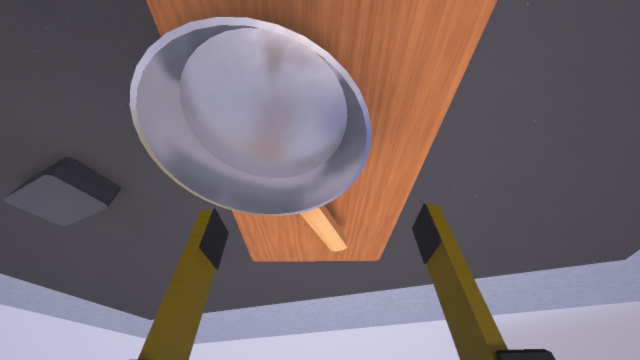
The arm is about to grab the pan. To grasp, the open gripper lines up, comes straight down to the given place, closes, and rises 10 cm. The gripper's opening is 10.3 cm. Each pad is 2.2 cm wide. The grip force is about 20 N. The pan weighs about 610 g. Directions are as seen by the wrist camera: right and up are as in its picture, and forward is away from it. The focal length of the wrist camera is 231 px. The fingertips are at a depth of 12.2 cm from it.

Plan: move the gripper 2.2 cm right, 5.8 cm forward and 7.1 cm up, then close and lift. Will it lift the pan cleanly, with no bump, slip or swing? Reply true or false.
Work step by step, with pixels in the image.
Open fingertips: [282, 116] and [413, 113]
Their height above the table: 2.2 cm
Way in: clear.
The fingers overlap it by 2.3 cm from their tips.
Width at the pads: 1.3 cm
Once gripped, the pads press on it about 20° from head-on.
Weight: about 610 g
Center of mass: [269, 133], 7.9 cm horizontally from the middle of where it's gripped
That's more twist than the pads can resist.
Answer: false
